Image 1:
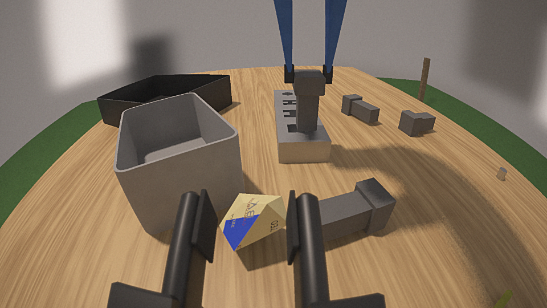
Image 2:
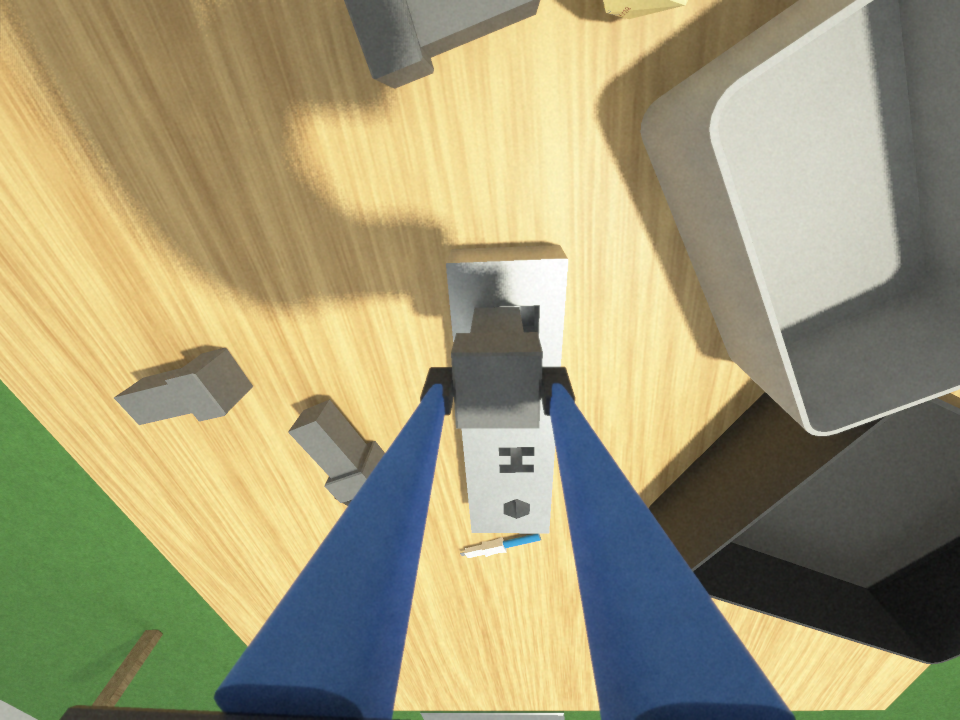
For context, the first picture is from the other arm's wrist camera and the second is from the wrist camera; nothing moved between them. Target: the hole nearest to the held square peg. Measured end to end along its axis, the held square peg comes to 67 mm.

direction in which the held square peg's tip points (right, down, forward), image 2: [0.04, -0.43, 0.90]
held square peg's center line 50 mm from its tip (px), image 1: (307, 87)
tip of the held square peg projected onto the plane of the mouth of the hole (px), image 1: (305, 128)
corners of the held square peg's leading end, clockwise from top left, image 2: (474, 307), (519, 306), (518, 348), (475, 348)
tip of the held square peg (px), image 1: (305, 126)
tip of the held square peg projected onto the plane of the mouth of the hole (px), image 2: (497, 326)
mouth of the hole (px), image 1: (297, 128)
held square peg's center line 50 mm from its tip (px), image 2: (497, 372)
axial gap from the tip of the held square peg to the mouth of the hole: 2.5 mm
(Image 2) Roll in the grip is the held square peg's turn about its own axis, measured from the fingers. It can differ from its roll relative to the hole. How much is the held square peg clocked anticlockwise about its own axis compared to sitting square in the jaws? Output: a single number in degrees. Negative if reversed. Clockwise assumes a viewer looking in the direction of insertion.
0.0
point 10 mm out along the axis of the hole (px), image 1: (297, 120)
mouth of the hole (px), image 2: (516, 327)
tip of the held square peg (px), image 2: (497, 328)
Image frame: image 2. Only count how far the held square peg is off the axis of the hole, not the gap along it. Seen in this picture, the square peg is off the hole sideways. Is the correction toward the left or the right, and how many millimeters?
Toward the right, 10.2 mm
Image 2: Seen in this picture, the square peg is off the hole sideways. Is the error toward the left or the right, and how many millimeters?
Toward the left, 10.2 mm
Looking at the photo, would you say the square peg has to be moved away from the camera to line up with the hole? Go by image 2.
Yes
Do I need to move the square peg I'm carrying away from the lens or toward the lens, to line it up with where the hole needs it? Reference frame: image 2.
I need to move it away from the lens.
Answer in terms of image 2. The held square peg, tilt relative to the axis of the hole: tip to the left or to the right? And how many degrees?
left, 0.5°
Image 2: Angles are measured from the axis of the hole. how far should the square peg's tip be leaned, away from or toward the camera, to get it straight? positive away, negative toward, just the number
-5.0°
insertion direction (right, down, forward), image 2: [0.04, -0.51, 0.86]
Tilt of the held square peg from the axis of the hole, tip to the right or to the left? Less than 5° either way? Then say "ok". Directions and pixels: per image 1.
ok
